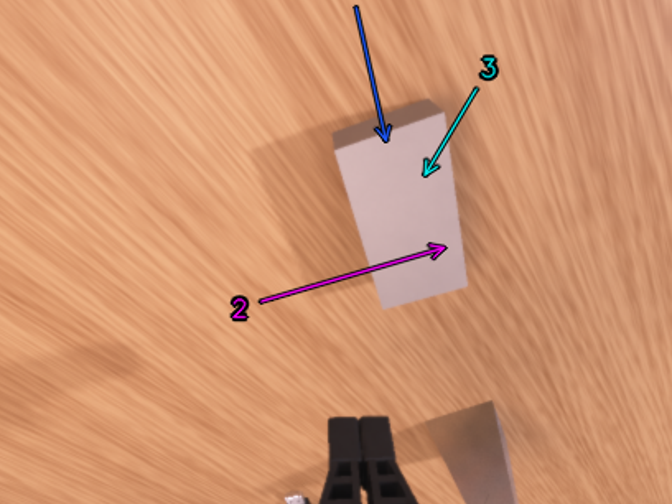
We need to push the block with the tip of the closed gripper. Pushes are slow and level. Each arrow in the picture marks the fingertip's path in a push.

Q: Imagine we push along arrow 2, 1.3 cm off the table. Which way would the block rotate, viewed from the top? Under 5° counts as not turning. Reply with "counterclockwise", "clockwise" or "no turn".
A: counterclockwise

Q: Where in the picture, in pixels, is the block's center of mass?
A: [403, 213]

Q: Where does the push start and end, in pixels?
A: From [261, 301] to [444, 247]
